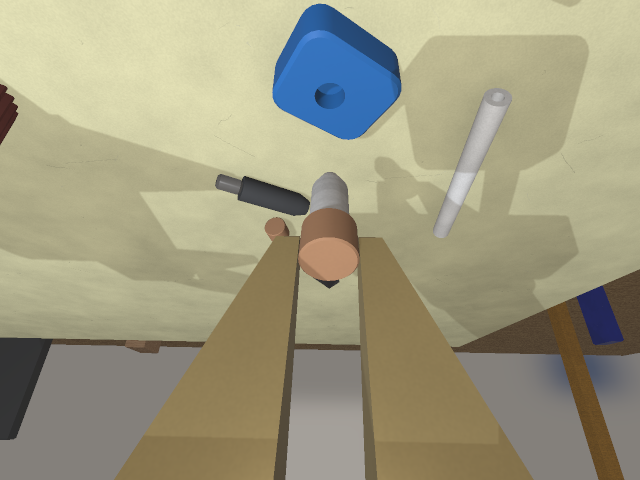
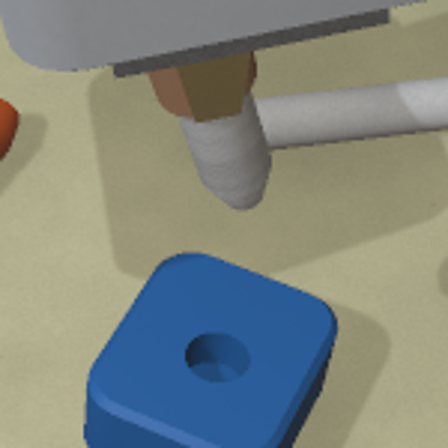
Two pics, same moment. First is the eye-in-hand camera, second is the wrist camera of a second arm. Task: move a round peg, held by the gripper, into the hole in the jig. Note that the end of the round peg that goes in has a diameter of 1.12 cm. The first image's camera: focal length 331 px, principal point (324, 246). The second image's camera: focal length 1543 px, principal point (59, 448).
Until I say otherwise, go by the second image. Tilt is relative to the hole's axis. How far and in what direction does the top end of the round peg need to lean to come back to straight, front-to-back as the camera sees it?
6.6° away from the camera
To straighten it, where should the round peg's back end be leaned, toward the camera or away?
It should be leaned away from the camera.
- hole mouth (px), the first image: (329, 96)
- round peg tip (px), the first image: (330, 179)
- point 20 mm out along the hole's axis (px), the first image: (329, 135)
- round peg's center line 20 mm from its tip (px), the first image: (329, 217)
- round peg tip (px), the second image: (245, 196)
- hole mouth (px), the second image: (217, 357)
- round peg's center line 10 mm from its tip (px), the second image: (230, 152)
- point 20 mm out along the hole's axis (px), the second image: (230, 280)
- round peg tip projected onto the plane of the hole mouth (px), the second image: (217, 357)
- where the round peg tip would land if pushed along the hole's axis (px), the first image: (330, 96)
